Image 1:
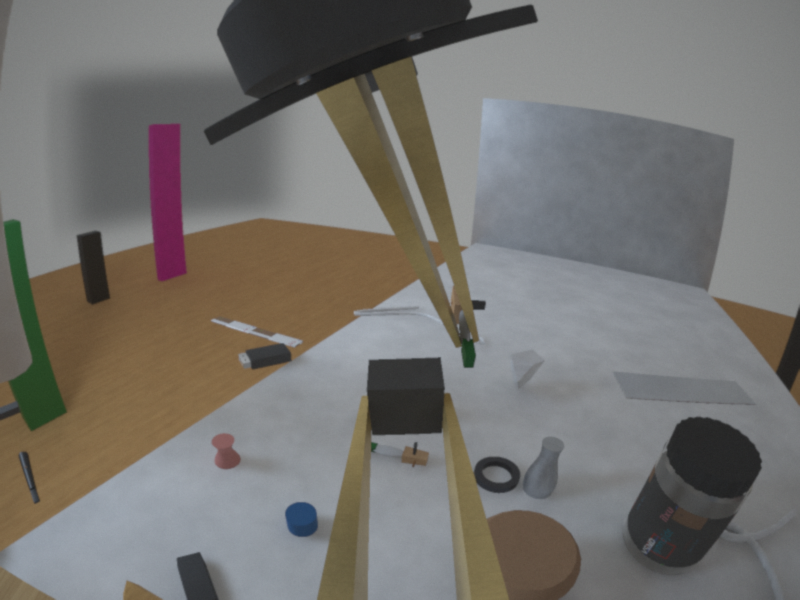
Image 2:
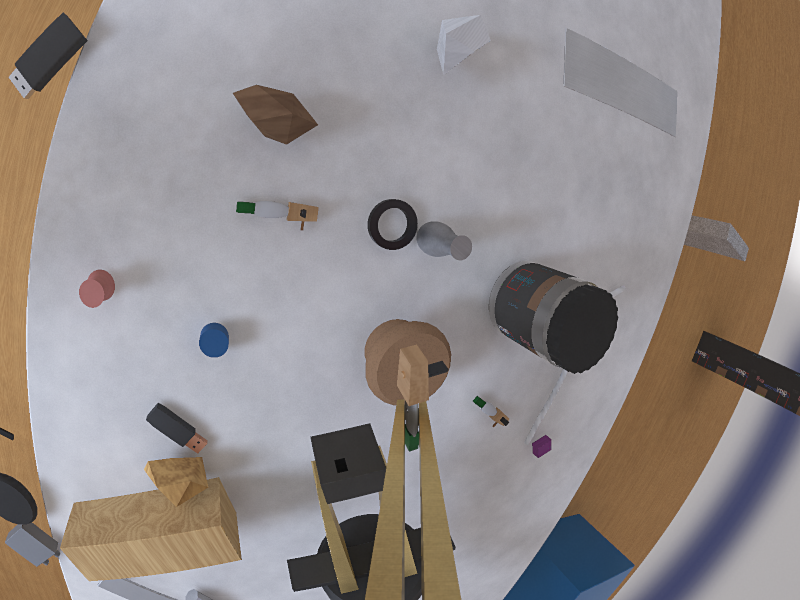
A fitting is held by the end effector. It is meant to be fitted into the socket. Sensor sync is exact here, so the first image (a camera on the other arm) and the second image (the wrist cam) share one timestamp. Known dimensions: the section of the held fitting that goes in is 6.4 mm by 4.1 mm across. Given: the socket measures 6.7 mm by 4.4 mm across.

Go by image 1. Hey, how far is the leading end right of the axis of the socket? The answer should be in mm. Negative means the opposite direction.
+28.7
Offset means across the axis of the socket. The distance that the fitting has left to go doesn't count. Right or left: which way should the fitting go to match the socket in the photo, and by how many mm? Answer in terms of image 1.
Left, 28.7 mm
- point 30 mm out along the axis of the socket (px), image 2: (329, 416)
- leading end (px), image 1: (470, 362)
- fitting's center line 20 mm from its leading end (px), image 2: (411, 413)
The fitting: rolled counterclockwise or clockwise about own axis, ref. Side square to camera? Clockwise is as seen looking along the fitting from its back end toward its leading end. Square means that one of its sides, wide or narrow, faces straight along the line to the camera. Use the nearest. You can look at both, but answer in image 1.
counterclockwise
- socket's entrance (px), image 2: (341, 465)
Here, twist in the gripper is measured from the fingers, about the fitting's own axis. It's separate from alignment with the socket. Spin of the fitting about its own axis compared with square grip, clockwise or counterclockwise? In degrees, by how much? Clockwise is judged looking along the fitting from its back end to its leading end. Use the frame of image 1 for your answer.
23 degrees counterclockwise
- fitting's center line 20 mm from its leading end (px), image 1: (464, 330)
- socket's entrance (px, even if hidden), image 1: (395, 371)
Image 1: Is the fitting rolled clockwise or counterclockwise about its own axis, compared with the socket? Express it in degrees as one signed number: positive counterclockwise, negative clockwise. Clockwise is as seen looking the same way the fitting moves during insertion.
+5
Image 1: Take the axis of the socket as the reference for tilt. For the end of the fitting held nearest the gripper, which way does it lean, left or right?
right
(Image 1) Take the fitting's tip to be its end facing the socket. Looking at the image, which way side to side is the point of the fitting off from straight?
Left
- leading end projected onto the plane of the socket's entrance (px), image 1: (471, 367)
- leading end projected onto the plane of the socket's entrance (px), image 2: (410, 449)
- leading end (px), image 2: (410, 445)
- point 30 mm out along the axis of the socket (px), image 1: (395, 324)
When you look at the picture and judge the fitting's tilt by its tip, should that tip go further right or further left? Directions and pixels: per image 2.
The tip should go further right.
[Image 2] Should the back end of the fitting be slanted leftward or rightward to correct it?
It should be slanted leftward.
